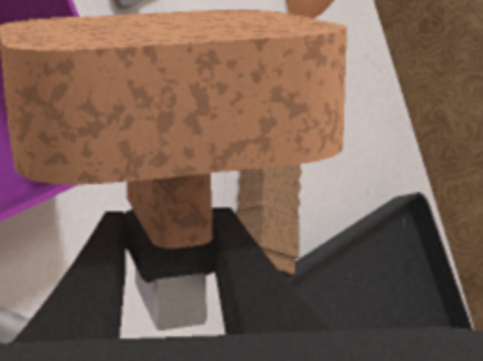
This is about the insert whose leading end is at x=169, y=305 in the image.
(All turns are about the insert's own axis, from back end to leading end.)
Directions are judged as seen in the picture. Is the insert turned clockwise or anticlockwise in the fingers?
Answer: Anticlockwise
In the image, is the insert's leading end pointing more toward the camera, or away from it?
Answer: Away
